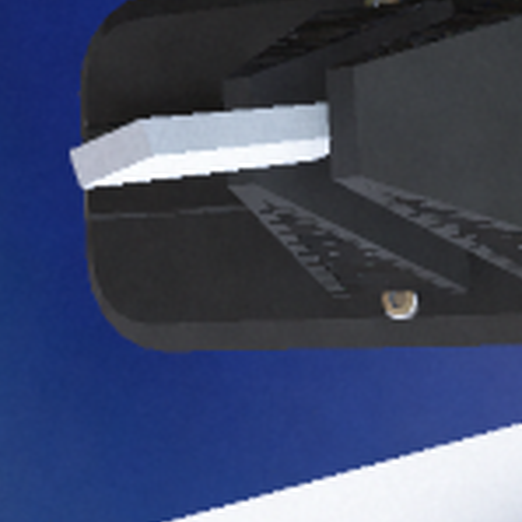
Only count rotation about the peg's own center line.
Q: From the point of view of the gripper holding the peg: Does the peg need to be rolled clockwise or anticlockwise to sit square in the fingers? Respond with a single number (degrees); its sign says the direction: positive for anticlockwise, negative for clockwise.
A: 16
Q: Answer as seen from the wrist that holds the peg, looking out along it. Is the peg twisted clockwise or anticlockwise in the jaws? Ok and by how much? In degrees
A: 16 degrees clockwise
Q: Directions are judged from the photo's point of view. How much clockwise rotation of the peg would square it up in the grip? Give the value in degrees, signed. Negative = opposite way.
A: 16
